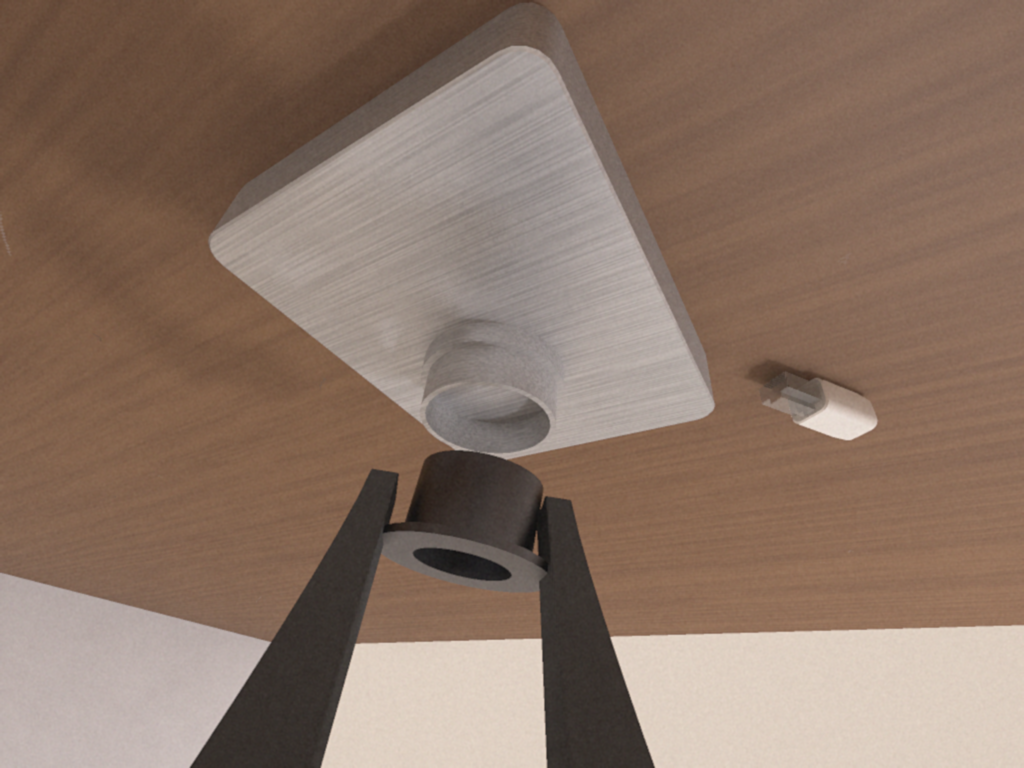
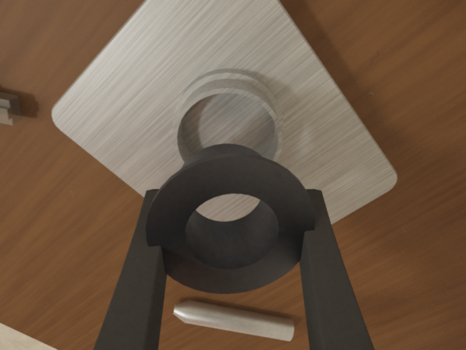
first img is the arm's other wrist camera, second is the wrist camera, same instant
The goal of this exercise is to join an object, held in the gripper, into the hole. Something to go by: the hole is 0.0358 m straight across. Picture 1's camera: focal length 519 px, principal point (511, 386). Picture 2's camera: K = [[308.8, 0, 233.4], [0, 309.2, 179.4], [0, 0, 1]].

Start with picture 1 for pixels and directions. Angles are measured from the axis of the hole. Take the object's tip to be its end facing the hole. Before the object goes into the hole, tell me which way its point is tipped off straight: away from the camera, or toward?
Toward
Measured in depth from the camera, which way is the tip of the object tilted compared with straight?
Toward the camera
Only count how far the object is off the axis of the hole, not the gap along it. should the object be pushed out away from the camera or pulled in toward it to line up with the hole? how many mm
pushed out away from the camera, 6 mm
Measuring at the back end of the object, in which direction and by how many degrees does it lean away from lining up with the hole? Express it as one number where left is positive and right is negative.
+6°
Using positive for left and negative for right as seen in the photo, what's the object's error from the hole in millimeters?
-1 mm
